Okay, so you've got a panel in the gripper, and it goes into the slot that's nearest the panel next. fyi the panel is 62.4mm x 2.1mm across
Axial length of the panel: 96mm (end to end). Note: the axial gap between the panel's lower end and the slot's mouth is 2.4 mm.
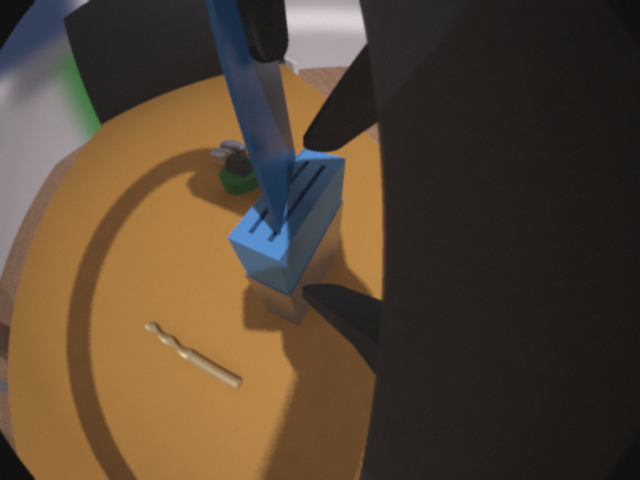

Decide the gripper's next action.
Swing the panel's rear end 5 degrees right and 3 degrees closer to the camera, pivoting on its tip. Roll it 22 degrees clockwise, as seen from its rear end. Move the panel 3 mm left and 1 mm farther from the camera. Then push it straight in.
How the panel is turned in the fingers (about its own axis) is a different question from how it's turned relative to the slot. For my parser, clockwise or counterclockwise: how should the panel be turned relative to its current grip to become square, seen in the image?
clockwise
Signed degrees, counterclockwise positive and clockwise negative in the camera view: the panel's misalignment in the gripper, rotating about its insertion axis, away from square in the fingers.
25°
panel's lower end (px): (287,188)
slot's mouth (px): (282,191)
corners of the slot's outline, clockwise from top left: (305,160), (309,161), (252,233), (248,231)
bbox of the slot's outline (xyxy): [248, 160, 309, 233]
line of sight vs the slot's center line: 48 degrees
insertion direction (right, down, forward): [-0.01, 0.57, 0.82]
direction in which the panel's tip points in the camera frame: [0.09, 0.59, 0.80]
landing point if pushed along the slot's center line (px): (288,191)
